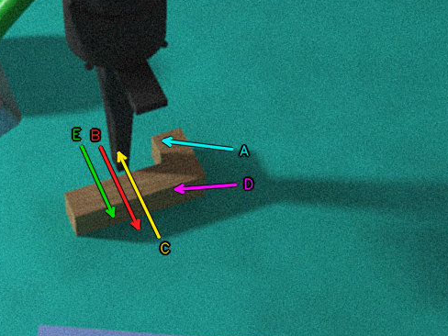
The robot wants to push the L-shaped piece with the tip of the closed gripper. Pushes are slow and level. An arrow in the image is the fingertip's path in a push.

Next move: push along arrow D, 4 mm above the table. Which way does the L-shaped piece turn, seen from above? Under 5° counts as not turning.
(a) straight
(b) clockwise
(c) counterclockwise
a
